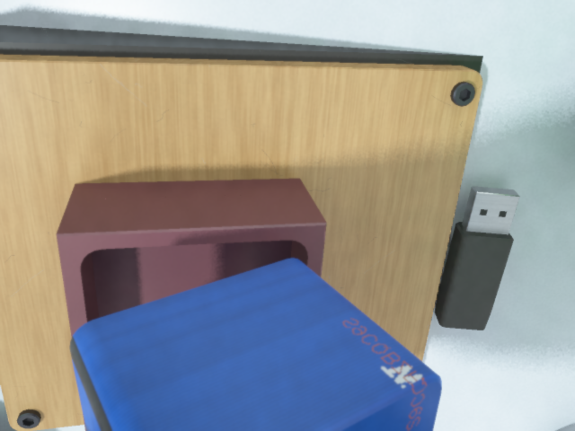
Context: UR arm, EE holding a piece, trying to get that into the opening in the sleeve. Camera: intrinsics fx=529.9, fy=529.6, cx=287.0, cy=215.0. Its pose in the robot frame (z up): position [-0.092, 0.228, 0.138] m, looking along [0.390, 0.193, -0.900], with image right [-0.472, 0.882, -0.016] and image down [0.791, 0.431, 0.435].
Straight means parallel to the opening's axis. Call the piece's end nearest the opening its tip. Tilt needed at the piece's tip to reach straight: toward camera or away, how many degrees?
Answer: Away, 2°
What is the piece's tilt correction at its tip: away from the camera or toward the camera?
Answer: The tip needs 2° away from the camera.
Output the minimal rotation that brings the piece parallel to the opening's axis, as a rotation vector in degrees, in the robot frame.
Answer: [19, 9, 0]
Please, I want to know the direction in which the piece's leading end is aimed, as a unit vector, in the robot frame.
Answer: [0.23, -0.50, -0.83]
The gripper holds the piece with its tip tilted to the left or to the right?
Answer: The tip is tilted to the left.
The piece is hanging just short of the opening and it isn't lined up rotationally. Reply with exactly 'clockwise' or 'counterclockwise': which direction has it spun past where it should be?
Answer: counterclockwise
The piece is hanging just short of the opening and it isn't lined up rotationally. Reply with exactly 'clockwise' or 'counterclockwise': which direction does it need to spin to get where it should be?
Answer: clockwise
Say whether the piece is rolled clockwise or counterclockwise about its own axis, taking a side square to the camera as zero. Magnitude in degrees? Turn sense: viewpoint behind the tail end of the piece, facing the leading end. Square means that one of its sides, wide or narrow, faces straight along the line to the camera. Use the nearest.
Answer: clockwise, 20 degrees
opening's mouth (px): (200, 362)
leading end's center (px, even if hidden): (204, 406)
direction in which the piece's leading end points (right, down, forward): [-0.54, -0.40, 0.74]
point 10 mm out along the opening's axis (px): (203, 395)
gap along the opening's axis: 13 mm
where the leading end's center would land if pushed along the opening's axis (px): (200, 362)
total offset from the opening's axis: 0 mm
